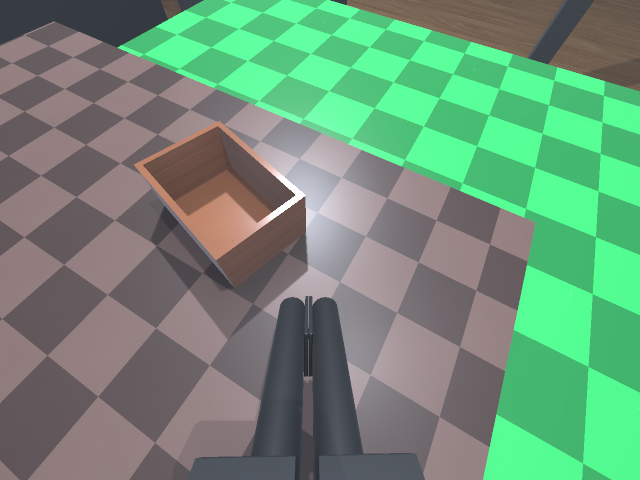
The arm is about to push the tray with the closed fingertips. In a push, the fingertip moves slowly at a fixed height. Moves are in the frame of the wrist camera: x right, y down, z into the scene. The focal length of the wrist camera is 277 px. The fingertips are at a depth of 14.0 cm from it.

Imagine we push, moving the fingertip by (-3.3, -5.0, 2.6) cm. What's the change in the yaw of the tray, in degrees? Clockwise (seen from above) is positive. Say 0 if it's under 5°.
0
